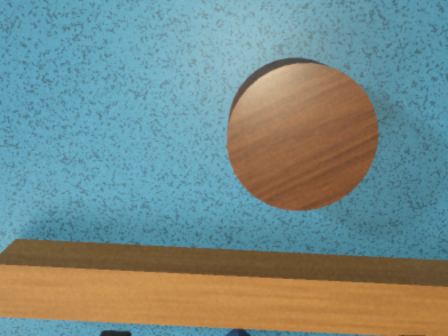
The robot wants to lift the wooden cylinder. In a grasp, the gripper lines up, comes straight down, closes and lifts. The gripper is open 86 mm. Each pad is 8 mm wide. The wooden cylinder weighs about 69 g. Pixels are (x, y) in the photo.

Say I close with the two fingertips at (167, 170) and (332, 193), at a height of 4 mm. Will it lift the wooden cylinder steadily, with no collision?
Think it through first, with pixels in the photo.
Way in: clear.
The fingers overlap it by 31 mm from their tips.
They only catch its edge, so the first finger pushes it aside.
Answer: No.
